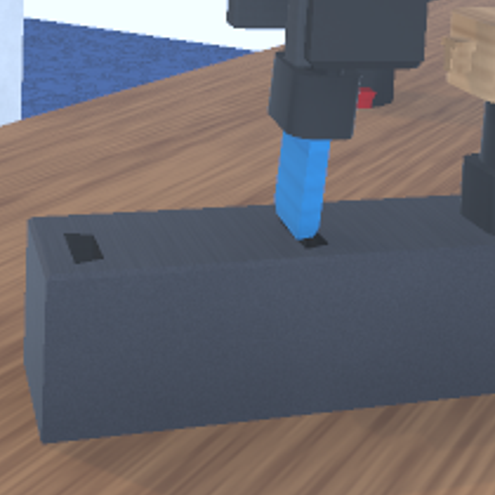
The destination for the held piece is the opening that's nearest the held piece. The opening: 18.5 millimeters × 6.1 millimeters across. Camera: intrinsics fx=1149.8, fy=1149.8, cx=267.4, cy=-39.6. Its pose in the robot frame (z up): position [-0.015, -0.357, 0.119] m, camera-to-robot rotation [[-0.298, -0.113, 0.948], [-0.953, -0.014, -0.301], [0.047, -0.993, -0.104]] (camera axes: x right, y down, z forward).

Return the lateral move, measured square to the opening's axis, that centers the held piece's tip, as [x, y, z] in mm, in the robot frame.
[0.1, -2.2, 0.0]

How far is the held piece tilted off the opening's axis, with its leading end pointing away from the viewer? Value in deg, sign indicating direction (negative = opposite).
3

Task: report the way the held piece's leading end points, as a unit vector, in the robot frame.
[0.08, 0.05, -1.00]

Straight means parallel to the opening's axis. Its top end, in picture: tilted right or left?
right

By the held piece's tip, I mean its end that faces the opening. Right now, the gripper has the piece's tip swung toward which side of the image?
Left

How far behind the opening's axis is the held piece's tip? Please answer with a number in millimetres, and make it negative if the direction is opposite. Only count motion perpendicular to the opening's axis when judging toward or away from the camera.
-0.8

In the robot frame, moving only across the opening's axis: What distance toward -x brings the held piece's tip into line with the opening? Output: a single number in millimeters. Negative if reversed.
-0.1

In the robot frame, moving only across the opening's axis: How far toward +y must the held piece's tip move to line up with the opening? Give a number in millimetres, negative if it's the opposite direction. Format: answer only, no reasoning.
-2.2

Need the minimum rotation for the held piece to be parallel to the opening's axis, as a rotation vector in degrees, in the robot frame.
[-3, 4, 0]

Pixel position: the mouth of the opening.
(305,233)

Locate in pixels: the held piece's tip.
(295,226)

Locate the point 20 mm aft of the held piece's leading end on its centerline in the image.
(307,138)

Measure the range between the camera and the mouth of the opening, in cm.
25.8 cm

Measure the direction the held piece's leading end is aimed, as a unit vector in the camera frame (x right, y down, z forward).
[-0.12, 0.98, 0.16]

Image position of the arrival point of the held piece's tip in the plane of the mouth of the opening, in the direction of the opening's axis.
(295,234)

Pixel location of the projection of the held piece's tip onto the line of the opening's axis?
(305,225)

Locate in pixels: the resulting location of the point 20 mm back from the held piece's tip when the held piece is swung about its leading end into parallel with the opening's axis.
(300,136)

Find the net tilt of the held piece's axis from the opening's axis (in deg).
5
